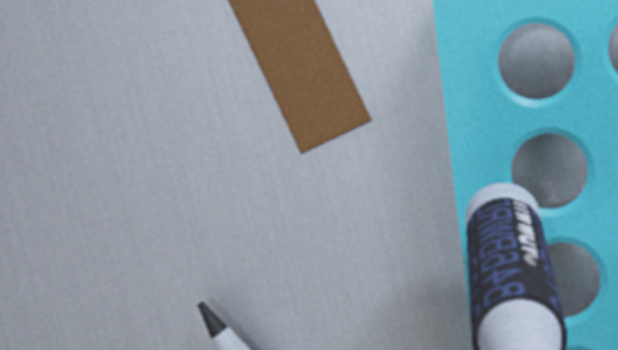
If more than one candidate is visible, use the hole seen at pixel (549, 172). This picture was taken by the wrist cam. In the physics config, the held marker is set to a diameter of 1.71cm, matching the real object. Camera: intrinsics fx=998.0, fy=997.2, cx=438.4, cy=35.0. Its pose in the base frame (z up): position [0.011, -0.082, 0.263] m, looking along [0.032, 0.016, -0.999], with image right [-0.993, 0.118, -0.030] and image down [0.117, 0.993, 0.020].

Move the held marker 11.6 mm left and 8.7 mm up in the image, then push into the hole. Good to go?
Not yet. That move goes the wrong way. Tilt the held marker's rear end 12° up in the image, pivoting on its leading end. Move the held marker 11.6 mm right and 8.7 mm up in the image. Then guide it straight in.
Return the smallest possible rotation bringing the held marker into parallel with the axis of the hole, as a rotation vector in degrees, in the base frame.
[12, 0, 0]
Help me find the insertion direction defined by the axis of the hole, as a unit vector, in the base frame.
[0.00, 0.00, -1.00]
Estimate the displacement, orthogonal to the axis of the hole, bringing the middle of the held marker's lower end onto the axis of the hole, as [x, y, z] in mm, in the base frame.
[-12.5, -7.3, 0.0]
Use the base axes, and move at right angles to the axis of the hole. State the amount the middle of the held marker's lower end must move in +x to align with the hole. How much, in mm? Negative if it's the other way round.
-12.5
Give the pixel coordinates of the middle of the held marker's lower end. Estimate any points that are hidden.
(502, 216)
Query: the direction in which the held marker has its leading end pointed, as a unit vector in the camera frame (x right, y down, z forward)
[0.00, -0.22, 0.97]
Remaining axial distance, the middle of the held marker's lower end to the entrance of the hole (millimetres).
Can't tell exactly from nearly end-on: about 0 to 19 mm. A look from the side would help.
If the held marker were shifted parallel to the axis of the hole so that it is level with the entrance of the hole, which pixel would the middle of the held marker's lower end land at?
(500, 208)
